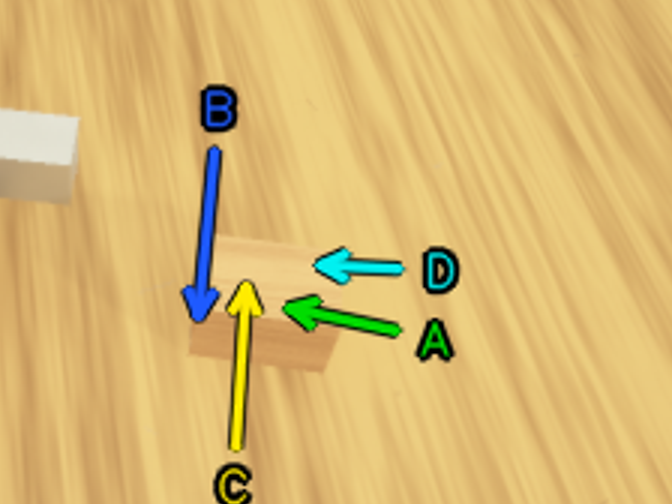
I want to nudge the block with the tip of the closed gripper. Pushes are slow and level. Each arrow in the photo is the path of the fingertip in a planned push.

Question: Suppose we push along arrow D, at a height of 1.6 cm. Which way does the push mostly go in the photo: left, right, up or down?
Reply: left

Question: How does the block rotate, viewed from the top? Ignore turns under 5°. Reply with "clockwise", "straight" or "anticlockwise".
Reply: anticlockwise
